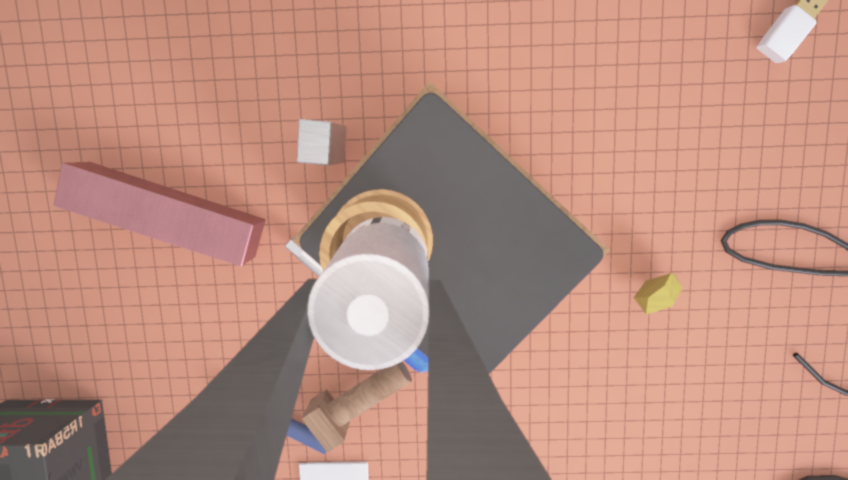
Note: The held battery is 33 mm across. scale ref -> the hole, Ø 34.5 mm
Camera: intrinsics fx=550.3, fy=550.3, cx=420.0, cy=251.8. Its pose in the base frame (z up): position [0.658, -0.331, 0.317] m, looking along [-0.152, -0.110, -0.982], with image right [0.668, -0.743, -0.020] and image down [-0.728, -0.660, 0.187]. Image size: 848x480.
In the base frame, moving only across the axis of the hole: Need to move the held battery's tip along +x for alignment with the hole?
No

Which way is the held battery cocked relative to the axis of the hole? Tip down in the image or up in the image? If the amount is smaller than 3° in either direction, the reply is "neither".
neither

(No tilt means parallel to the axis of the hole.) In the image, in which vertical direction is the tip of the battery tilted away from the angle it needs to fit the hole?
Up

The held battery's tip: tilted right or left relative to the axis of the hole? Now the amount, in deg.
1° left

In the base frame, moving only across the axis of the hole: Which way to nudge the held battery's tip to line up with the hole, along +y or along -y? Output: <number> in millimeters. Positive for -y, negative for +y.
-4

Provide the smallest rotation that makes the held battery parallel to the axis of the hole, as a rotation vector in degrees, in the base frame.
[-2, 1, 0]

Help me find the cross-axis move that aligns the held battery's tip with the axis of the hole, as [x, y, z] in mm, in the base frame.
[-2.7, 3.8, 0.0]

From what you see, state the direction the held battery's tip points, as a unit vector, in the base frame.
[0.02, 0.04, -1.00]

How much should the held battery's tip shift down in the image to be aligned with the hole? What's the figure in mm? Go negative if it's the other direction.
-1

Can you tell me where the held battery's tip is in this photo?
(384, 259)

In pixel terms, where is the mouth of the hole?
(373, 255)

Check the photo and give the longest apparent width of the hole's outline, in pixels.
89

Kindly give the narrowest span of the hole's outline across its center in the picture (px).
86

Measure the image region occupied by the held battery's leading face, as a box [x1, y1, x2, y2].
[340, 216, 427, 301]

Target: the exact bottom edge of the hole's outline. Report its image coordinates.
(374, 298)

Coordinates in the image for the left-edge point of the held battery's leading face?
(340, 259)

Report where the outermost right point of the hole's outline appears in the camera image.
(417, 255)

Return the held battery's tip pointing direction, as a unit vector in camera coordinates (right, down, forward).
[0.01, -0.23, 0.97]

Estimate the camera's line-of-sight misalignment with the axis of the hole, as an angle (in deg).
13

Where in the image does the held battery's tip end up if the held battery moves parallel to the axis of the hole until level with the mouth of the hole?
(385, 257)

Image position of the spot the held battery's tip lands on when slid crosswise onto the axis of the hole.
(372, 258)
